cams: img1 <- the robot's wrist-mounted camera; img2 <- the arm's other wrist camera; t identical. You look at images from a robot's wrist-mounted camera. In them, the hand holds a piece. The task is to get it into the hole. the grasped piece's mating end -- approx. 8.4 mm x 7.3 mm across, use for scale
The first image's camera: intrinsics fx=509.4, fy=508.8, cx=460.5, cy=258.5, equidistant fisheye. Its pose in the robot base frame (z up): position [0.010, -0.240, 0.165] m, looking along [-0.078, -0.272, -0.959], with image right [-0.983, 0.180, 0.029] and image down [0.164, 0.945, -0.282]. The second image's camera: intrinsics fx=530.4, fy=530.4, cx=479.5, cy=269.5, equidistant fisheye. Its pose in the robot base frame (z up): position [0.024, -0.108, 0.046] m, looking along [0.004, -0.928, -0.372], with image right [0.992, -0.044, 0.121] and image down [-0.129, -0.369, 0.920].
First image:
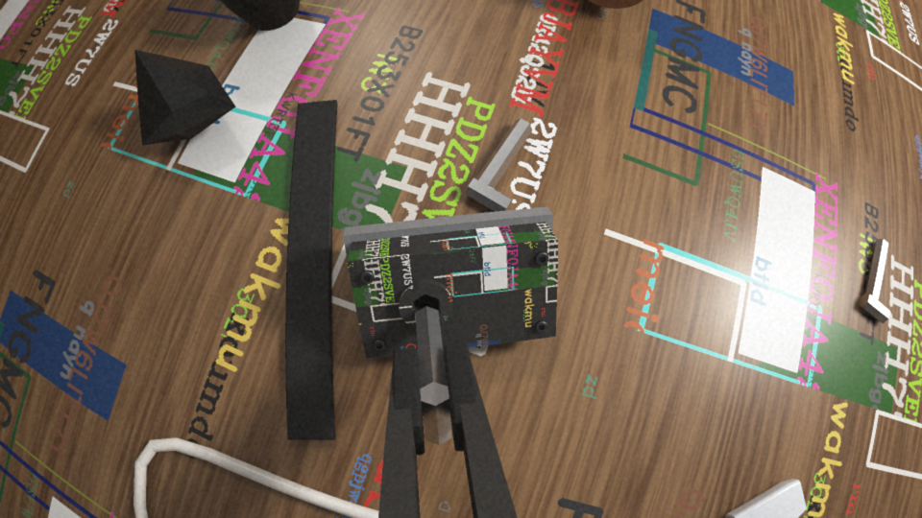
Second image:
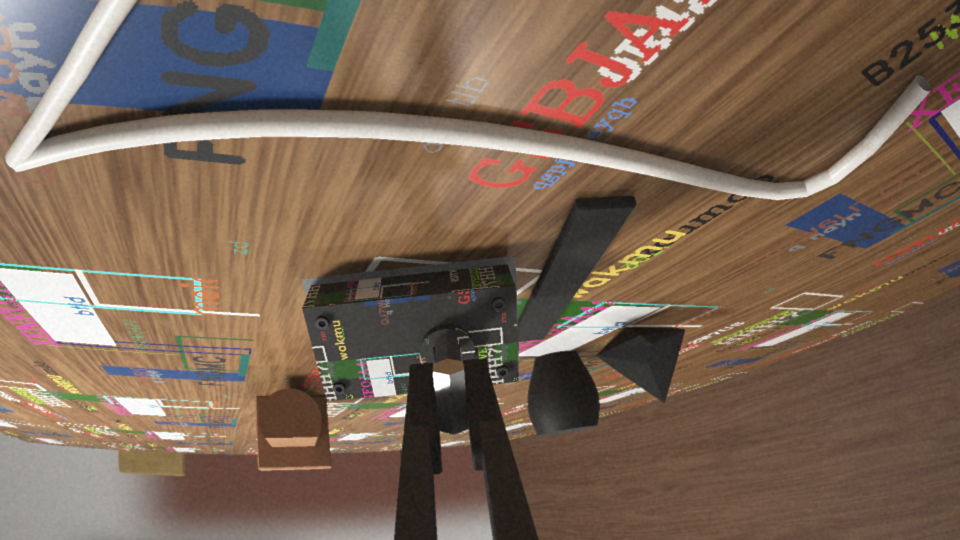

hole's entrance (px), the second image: x=447, y=352
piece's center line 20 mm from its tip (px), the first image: x=431, y=359
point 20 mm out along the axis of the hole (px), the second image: x=451, y=391
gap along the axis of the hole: 0.1 cm
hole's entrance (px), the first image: x=426, y=307
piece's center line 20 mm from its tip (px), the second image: x=449, y=378
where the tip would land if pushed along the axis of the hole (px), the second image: x=446, y=345
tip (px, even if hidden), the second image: x=446, y=346
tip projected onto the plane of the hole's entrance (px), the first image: x=427, y=314
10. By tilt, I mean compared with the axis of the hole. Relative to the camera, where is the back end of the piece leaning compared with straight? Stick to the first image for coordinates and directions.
Away from the camera
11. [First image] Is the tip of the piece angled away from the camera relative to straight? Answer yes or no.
no
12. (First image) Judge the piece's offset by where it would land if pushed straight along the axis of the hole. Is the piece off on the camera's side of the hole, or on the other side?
the other side
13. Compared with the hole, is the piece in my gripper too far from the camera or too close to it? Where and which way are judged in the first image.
It's too far from the camera.
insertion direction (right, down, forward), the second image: [-0.10, -0.43, 0.90]
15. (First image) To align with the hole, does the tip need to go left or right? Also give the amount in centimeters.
0.0 cm
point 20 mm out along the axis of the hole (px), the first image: x=429, y=343
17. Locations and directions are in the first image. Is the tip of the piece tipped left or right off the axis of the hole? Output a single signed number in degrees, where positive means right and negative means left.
0
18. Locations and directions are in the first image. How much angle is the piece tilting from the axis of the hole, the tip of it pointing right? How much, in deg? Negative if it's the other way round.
0
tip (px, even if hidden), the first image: x=427, y=315
